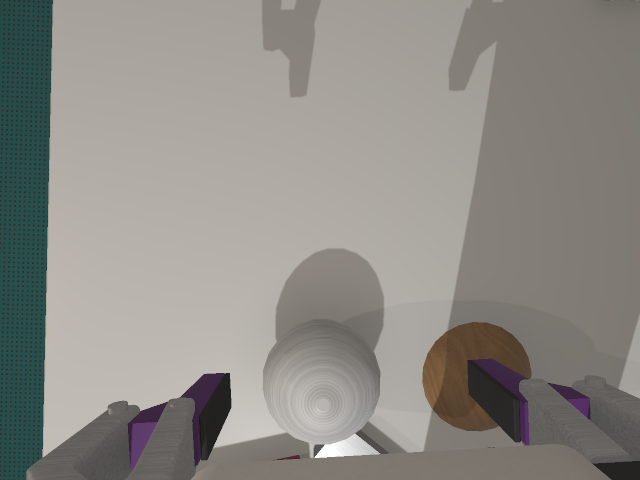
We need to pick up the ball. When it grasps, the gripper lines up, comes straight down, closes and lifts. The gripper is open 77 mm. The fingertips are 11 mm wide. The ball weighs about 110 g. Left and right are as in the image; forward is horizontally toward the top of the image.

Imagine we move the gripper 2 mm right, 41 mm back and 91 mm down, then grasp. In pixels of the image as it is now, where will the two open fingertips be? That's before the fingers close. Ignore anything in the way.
[268, 395] and [404, 387]

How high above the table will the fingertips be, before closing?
53 mm

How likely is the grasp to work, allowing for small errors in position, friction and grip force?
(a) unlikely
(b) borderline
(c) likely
b

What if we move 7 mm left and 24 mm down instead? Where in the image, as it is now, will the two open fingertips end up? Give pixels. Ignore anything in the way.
[226, 364] and [425, 353]

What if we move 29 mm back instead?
[231, 477] and [466, 463]

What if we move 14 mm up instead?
[221, 409] and [486, 394]

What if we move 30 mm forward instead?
[230, 296] and [468, 284]
